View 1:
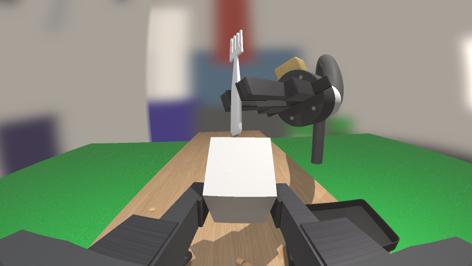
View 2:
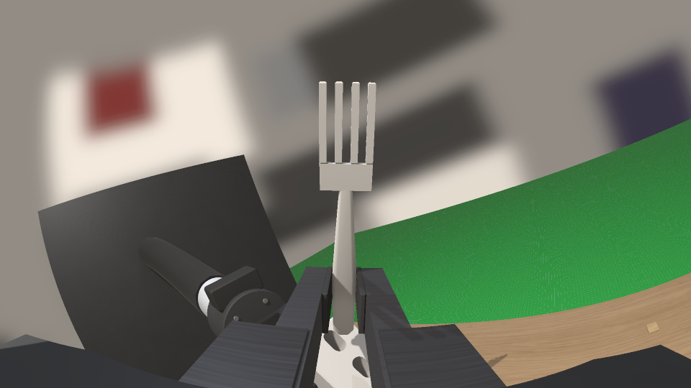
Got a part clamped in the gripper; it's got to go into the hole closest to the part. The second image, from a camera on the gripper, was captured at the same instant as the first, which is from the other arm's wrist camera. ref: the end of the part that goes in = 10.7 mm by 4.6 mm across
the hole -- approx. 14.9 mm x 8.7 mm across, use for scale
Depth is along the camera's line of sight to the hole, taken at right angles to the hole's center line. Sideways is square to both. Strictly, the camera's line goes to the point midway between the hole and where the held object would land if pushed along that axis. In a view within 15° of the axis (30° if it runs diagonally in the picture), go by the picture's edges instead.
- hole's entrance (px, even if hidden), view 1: (237, 148)
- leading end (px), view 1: (236, 135)
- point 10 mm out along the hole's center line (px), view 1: (237, 137)
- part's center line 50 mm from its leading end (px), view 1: (236, 82)
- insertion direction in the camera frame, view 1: [-0.02, 0.73, -0.69]
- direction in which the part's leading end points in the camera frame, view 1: [0.00, 0.92, -0.40]
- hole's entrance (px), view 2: (335, 340)
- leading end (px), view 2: (343, 332)
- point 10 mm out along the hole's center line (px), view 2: (339, 334)
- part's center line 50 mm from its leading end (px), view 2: (344, 260)
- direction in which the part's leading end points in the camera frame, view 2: [-0.01, 0.92, 0.39]
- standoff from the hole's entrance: 12.4 mm
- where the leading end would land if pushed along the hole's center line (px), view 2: (337, 340)
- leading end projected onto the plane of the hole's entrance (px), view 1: (235, 148)
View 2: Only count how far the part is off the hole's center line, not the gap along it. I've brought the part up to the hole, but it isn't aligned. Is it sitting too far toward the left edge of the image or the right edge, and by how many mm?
The right edge, 1.2 mm
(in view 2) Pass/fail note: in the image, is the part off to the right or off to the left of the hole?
Off to the right
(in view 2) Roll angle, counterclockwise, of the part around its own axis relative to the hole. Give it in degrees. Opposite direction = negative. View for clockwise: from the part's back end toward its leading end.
40
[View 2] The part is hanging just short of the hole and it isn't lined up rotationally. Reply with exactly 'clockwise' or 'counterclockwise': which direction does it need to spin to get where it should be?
clockwise
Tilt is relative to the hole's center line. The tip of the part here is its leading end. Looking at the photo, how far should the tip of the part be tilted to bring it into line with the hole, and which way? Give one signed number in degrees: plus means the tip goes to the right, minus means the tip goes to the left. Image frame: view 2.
-19°
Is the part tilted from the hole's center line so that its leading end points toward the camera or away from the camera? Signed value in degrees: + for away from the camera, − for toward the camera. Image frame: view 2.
-5
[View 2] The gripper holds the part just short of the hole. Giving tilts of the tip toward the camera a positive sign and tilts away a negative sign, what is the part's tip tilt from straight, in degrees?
+5°
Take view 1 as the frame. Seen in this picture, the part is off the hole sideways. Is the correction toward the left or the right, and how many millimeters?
Toward the right, 1.3 mm
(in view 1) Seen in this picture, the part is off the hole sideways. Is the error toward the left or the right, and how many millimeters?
Toward the left, 1.3 mm
